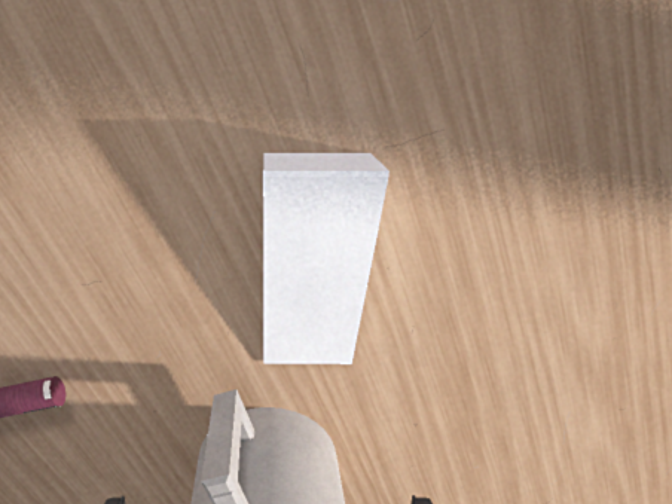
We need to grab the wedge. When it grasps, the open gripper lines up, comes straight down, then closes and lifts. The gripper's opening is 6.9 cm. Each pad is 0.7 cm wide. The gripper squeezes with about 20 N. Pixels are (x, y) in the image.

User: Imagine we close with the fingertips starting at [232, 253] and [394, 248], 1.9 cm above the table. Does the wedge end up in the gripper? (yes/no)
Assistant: yes
